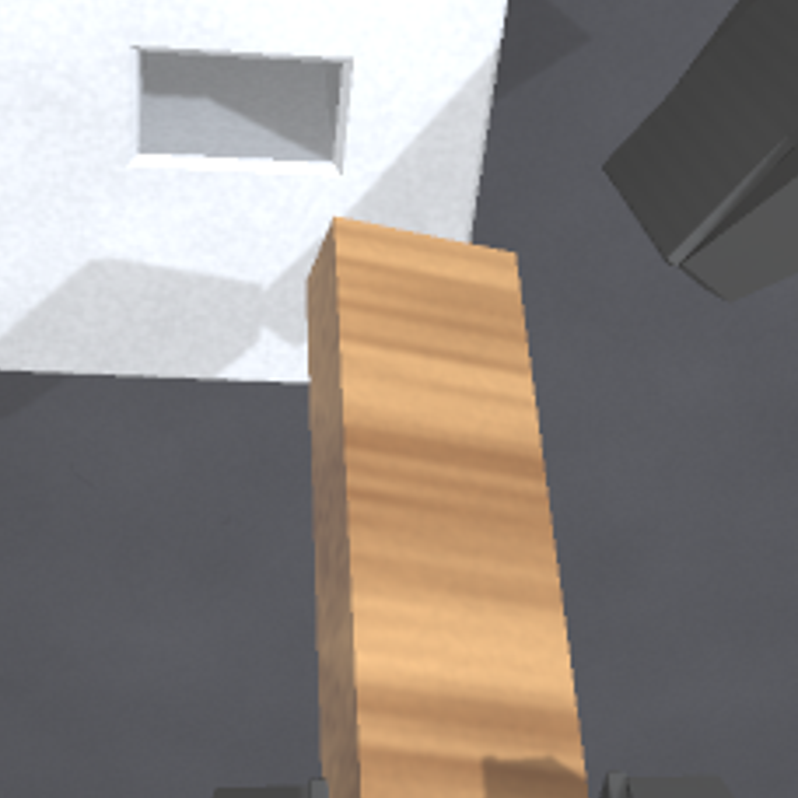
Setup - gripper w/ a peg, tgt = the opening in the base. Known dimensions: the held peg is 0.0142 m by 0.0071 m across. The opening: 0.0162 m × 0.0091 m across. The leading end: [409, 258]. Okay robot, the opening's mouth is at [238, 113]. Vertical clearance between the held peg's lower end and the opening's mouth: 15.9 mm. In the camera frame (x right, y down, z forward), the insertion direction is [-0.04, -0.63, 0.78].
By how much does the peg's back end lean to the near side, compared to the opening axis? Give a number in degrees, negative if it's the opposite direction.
-13
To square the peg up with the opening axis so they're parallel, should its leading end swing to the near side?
no
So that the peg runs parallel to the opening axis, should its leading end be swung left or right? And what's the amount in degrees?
1 degree left
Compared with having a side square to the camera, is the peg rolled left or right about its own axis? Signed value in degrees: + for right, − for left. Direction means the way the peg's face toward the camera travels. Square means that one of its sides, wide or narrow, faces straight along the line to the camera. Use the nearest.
23
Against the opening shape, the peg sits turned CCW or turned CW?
CW
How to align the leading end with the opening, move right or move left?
left
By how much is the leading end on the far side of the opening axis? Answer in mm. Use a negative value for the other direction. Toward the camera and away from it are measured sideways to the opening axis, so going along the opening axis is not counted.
4.9
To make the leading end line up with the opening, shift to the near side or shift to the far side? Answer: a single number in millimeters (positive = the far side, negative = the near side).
-4.9
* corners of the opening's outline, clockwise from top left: [138, 55], [343, 67], [333, 168], [136, 157]
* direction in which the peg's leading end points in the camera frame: [-0.03, -0.79, 0.62]
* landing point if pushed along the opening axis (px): [394, 155]
